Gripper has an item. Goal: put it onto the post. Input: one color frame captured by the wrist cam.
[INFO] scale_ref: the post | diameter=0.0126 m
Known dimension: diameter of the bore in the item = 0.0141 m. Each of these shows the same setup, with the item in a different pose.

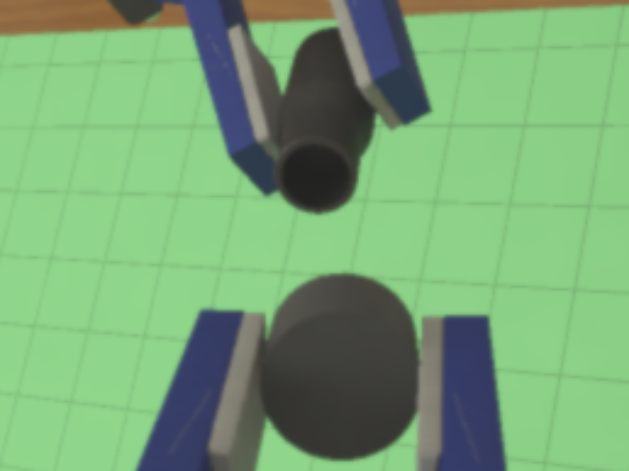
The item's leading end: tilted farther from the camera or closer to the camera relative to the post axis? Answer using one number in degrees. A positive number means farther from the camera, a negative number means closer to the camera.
11.8

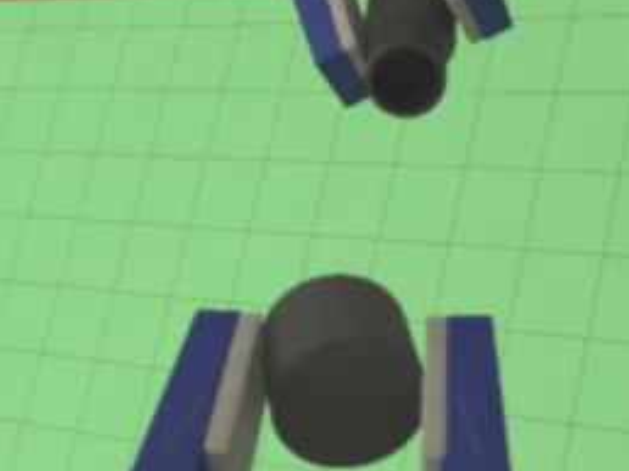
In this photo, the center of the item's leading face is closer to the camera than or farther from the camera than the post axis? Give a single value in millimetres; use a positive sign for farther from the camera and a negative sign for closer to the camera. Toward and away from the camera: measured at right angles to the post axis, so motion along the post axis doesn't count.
10.9

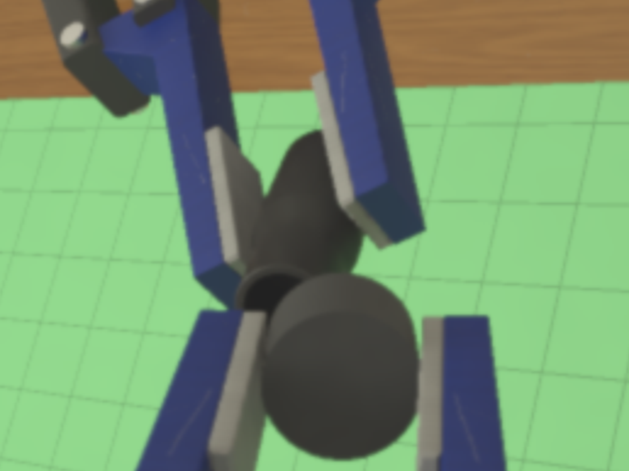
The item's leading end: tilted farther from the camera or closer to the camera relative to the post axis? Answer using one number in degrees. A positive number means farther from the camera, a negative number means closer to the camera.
11.3
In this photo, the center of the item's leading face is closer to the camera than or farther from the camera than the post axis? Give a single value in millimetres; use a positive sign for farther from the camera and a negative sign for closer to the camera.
-5.4

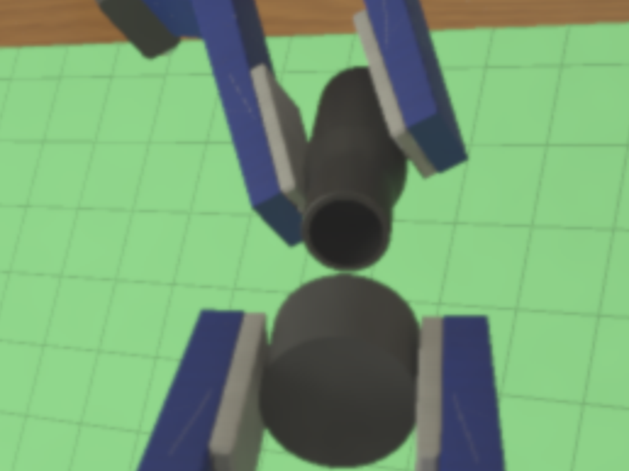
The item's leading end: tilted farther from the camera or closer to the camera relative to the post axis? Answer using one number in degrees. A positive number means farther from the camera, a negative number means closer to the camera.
0.1
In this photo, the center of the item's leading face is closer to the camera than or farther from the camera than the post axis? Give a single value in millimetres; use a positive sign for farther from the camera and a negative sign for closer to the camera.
-1.4

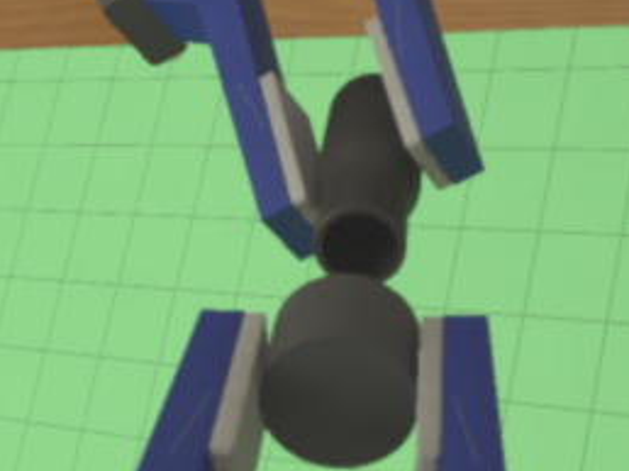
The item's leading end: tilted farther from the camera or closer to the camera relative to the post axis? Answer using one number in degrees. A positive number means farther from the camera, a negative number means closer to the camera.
0.0
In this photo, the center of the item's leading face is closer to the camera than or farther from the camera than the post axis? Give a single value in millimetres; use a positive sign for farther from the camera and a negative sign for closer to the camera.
0.0
